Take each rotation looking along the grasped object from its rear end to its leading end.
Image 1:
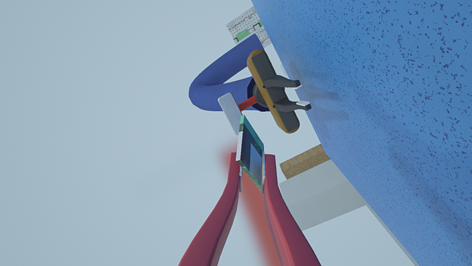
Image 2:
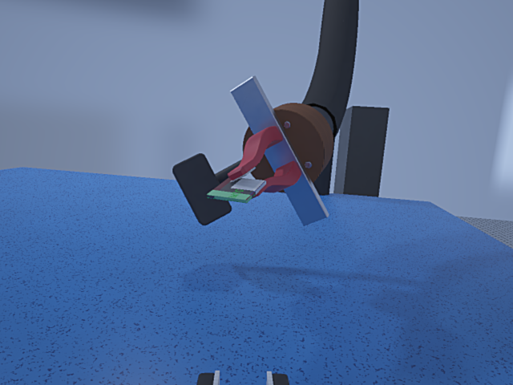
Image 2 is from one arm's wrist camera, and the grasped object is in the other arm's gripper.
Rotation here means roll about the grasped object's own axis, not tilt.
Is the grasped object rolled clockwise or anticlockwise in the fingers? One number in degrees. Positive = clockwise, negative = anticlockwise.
-31
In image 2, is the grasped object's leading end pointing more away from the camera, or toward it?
toward
